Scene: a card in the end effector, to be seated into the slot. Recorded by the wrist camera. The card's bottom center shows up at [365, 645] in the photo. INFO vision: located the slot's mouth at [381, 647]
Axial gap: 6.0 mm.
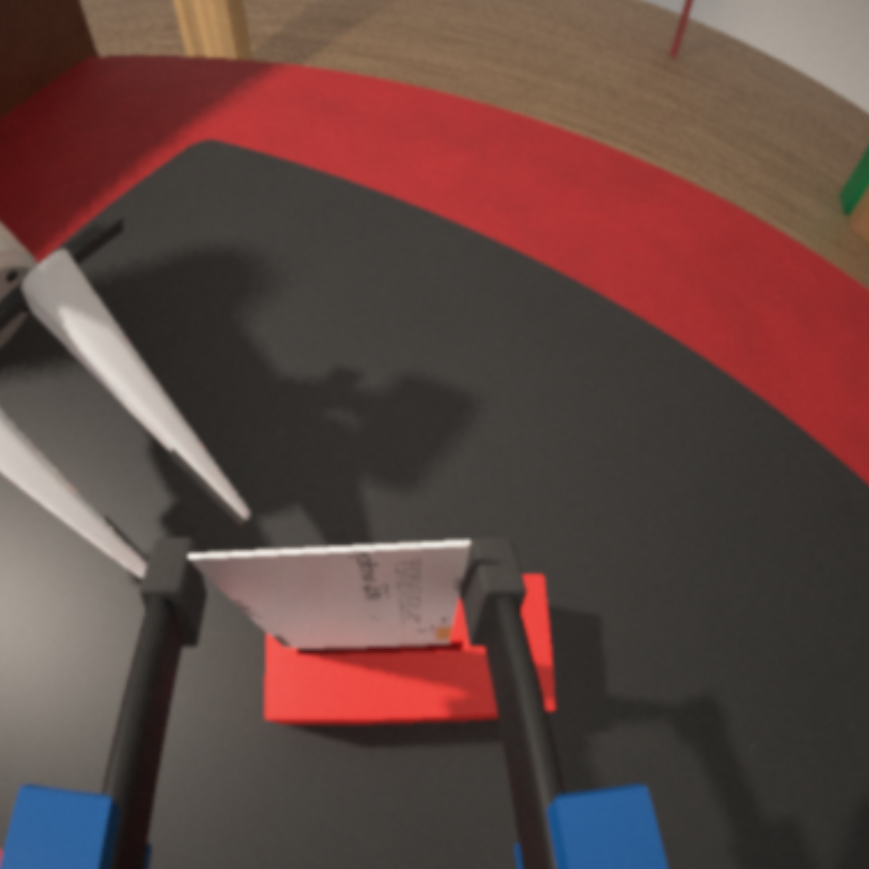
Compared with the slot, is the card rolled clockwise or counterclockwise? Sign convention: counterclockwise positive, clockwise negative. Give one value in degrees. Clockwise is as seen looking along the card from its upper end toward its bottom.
0

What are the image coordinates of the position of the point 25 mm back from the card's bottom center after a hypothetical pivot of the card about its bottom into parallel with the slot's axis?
[365, 630]

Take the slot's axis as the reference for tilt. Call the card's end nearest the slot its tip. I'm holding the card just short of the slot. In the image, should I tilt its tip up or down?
Up

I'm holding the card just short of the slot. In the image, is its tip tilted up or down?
Down

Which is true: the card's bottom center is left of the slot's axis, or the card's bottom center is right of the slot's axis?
Left

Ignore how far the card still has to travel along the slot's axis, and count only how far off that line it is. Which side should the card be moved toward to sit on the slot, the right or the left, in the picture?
right

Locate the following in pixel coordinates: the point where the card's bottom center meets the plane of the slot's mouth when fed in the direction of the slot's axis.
[365, 648]
